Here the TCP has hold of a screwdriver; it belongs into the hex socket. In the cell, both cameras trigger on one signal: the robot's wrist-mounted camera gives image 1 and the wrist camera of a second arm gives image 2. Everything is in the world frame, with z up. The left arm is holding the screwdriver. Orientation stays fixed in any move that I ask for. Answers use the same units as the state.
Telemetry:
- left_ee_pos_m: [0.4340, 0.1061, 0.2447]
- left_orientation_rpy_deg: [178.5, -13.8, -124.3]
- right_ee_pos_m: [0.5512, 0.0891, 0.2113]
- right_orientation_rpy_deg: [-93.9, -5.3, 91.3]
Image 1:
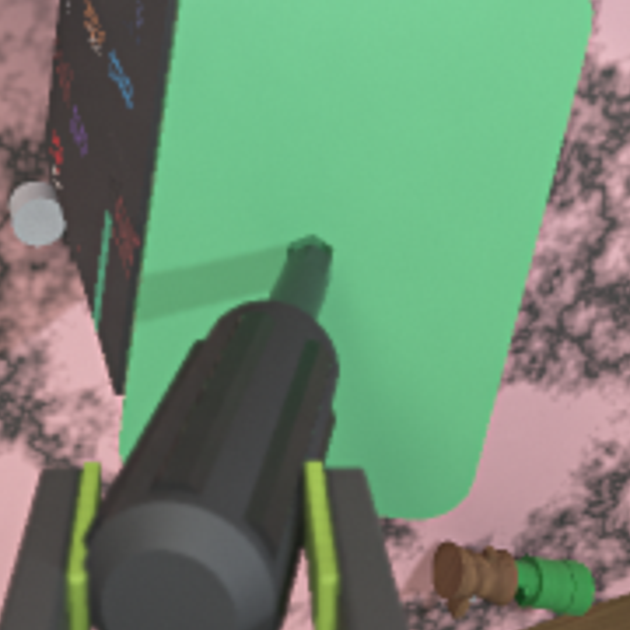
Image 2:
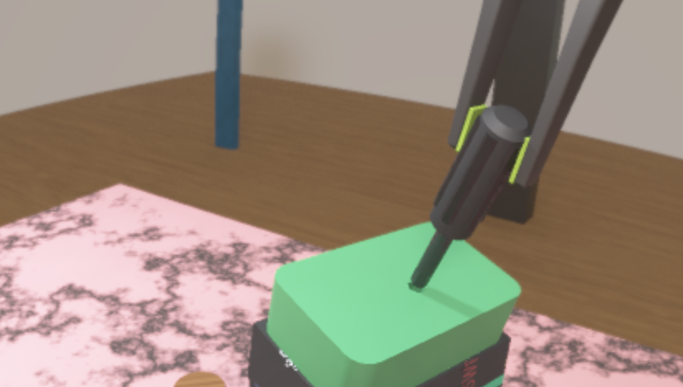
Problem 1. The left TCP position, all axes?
[0.4340, 0.1061, 0.2447]
